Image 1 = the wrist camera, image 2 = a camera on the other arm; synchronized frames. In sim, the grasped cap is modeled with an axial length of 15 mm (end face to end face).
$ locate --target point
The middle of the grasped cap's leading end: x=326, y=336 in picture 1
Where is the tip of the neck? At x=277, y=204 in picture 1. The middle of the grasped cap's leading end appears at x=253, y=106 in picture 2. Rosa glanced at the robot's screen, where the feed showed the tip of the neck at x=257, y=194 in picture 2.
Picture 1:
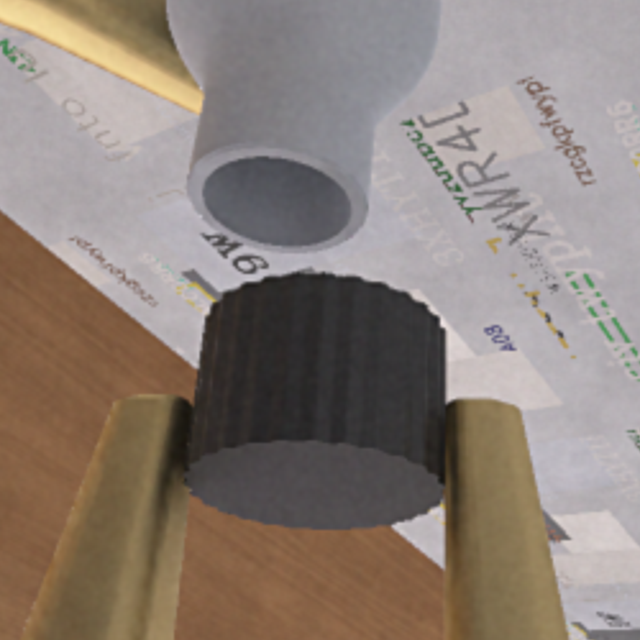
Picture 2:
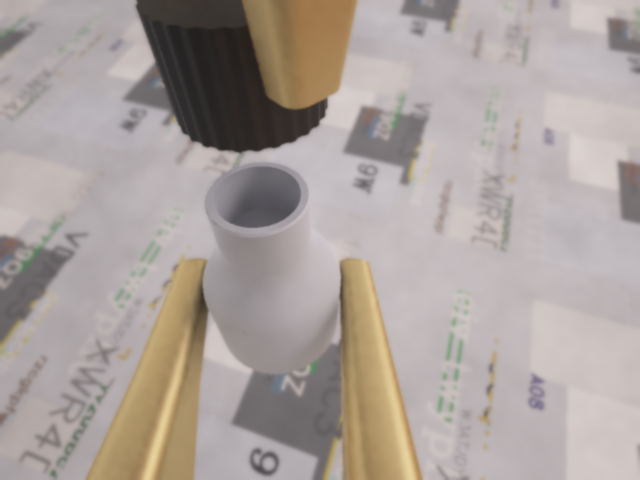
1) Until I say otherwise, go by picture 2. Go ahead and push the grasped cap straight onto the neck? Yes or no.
No. Move the grasped cap 2 mm left and 7 mm to the near side. Then push it straight on.
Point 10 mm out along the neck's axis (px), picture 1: x=264, y=295
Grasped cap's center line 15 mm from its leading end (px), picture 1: x=315, y=489
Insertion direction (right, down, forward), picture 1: [0.05, -0.89, 0.46]
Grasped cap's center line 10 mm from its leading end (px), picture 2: x=240, y=35
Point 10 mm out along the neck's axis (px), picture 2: x=248, y=143
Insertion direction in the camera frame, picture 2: [0.00, 0.62, 0.78]
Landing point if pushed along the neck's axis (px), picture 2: x=262, y=166
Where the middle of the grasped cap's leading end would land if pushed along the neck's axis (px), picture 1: x=337, y=235
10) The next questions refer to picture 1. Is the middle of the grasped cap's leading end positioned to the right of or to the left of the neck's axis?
Right
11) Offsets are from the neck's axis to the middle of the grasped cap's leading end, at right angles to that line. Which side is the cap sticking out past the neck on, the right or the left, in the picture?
right
